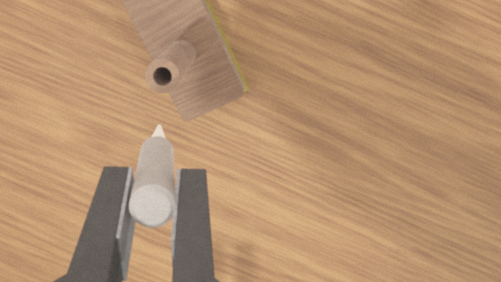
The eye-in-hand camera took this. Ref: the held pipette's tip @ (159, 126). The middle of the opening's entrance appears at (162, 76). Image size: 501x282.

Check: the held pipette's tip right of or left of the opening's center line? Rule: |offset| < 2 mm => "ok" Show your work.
Tip at (159, 126), opening at (162, 76)
Gap along the axis ≈ 25.9 mm
Pushed straight in, it lands at (170, 108)
Its miss has a component of 7.2 px right
Scale that way ≈ 2.6 px/mm
Offset = 7.2 / 2.6 = 2.8 mm
Answer: Right
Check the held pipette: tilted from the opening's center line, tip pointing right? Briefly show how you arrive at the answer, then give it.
Tip at (159, 126)
50 mm back along its center line: (155, 167)
If it were straight, that would be at (125, 181)
The difference has a component of 30.1 px right
At about 4.0 px/mm, that's 30.1 / 4.0 = 7.5 mm
Its back end leans asin(7.5 / 50) = 9° that way, so its tip points left
Answer: No
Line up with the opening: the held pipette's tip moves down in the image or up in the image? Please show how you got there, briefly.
Tip at (159, 126), opening at (162, 76)
Gap along the axis ≈ 25.9 mm
Pushed straight in, it lands at (170, 108)
Its miss has a component of 31.8 px down in the image
Scale that way ≈ 2.59 px/mm
Offset = 31.8 / 2.59 = 12.3 mm
Answer: Up
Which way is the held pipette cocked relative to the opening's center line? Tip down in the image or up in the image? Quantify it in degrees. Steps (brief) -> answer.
Tip at (159, 126)
50 mm back along its center line: (155, 167)
If it were straight, that would be at (125, 181)
The difference has a component of 13.7 px up in the image
At about 3.78 px/mm, that's 13.7 / 3.78 = 3.6 mm
Its back end leans asin(3.6 / 50) = 4° that way, so its tip points down in the image
Answer: Down, 4 degrees
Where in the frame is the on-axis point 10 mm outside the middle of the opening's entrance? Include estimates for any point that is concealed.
(157, 81)
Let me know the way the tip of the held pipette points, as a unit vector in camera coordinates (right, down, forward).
[-0.08, -0.27, 0.96]
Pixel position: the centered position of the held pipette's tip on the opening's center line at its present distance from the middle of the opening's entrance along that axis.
(149, 90)
